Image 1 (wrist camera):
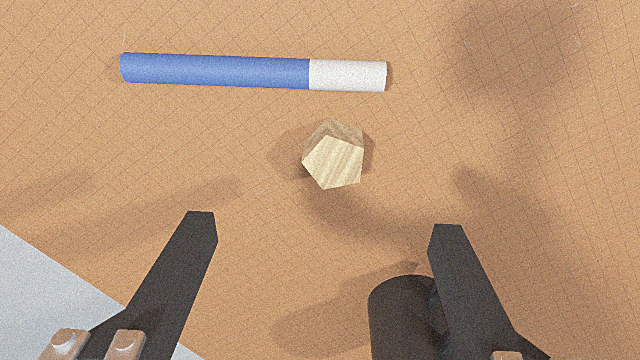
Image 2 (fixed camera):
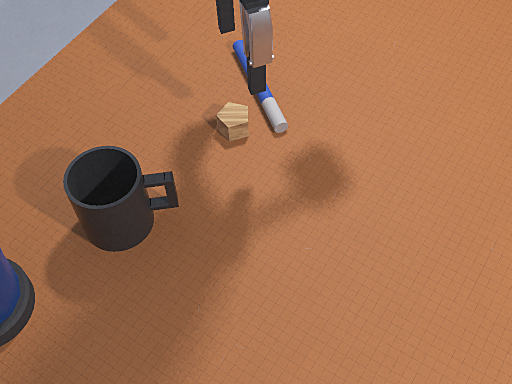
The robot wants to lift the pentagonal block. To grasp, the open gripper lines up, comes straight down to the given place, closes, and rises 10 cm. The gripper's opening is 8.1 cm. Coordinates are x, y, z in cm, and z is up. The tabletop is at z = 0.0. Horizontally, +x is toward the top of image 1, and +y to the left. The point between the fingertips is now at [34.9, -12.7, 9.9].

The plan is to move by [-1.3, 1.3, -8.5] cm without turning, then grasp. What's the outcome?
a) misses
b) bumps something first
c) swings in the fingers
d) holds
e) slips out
d

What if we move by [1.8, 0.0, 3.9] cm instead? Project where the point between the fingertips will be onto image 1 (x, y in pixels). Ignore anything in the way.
[317, 282]

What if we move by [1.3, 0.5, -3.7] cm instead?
[314, 154]

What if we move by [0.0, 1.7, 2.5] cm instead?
[266, 284]

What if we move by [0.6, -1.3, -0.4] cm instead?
[357, 215]

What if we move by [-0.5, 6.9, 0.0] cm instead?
[147, 237]

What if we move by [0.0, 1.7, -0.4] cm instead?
[279, 225]

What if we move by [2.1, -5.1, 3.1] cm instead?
[511, 256]
